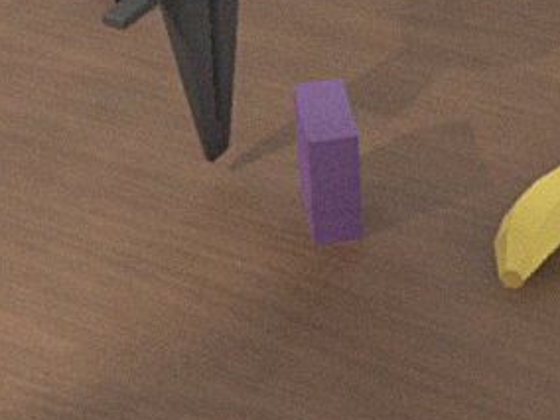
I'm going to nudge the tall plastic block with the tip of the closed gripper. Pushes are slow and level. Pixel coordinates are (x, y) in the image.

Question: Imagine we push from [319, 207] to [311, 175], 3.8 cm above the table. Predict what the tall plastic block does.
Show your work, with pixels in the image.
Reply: In the image, it goes mostly up.
The center of mass is at [328, 162]. Projected to the push's height, it's at [327, 149].
The push's line passes left of the center of mass.
Pushing up, left of the center of mass, turns it clockwise.
Answer: It slides, and turns clockwise by about 5° (seen from above).
